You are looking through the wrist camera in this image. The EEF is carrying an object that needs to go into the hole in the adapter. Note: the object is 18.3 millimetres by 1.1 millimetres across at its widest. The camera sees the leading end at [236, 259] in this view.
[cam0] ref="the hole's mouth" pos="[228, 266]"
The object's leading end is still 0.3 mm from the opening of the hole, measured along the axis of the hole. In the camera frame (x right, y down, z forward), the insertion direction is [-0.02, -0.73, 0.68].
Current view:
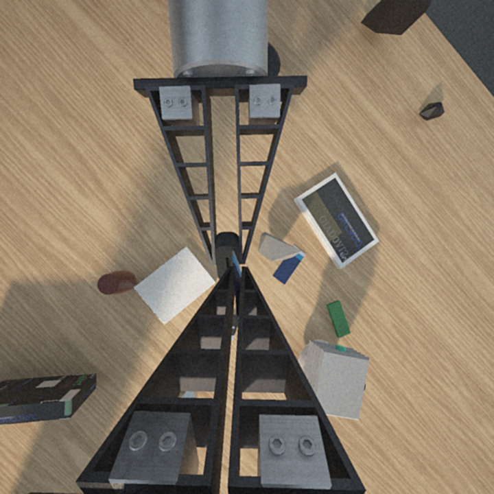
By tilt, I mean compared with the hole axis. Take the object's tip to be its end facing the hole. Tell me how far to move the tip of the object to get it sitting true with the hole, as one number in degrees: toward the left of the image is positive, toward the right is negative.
-3°
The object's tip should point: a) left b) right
b
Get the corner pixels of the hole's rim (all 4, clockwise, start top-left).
[225, 257], [229, 257], [231, 275], [227, 275]
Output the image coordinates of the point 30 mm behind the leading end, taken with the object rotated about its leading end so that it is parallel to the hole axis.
[236, 298]
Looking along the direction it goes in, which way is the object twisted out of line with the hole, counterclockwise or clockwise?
It's twisted 13° counterclockwise out of line.
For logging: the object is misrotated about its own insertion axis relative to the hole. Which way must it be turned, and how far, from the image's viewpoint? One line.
clockwise 13 degrees
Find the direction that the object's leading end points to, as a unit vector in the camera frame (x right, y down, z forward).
[-0.08, -0.72, 0.69]
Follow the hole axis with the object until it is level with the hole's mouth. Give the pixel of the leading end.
[236, 259]
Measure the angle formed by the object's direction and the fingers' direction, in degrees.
18°
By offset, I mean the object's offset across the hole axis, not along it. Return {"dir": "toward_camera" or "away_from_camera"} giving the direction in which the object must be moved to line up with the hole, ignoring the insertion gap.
{"dir": "away_from_camera"}
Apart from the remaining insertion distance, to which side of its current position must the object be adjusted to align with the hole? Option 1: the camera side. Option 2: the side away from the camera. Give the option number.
2
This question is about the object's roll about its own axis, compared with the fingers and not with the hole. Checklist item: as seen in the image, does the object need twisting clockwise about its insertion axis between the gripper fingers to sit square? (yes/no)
Yes
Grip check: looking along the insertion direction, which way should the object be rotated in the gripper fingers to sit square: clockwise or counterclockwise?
Clockwise
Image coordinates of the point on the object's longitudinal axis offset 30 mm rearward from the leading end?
[239, 297]
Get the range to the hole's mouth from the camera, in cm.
18.2 cm
